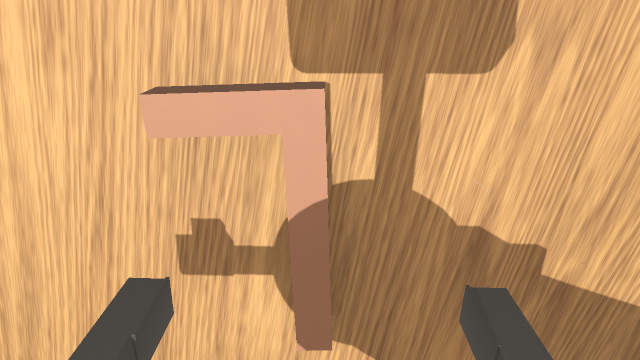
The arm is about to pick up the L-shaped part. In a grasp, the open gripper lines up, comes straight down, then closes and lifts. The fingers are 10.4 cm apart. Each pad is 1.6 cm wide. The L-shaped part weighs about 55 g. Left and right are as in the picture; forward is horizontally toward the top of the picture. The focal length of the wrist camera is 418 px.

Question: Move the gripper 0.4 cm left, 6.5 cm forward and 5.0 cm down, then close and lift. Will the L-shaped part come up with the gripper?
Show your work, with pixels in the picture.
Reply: Open fingertips: (182, 87) and (435, 94)
Their height above the table: 0.8 cm
Way in: a finger hits the L-shaped part at (173, 93).
Answer: No.
